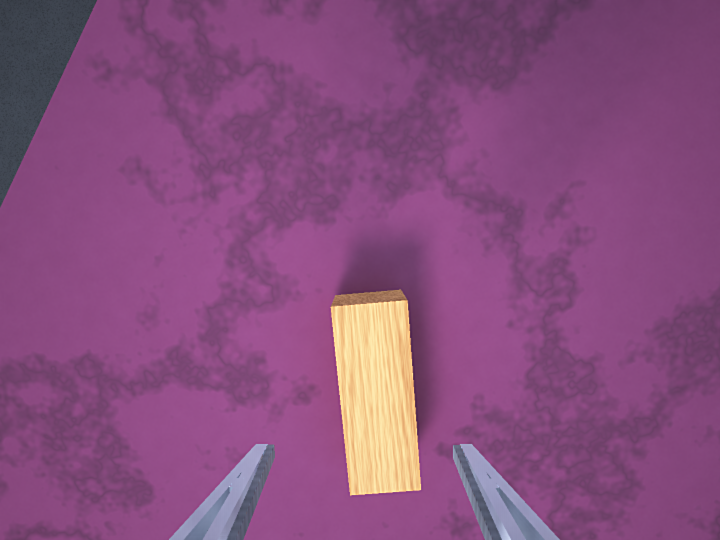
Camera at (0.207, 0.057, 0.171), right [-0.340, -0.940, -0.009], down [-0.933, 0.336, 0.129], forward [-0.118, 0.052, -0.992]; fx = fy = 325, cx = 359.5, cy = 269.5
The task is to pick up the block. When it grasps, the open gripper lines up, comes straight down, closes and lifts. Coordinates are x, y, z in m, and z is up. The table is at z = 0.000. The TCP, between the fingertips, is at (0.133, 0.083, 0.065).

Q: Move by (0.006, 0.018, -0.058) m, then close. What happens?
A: A finger hits the block on the way in.
